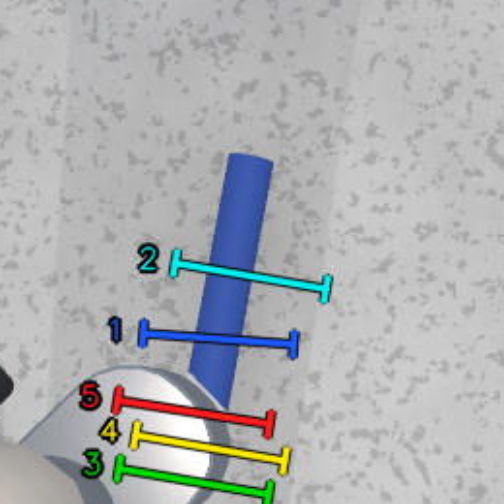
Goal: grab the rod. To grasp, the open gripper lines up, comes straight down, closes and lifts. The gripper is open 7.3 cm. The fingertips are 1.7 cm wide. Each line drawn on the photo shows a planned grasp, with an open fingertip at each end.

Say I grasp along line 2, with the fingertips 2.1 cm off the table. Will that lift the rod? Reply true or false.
false
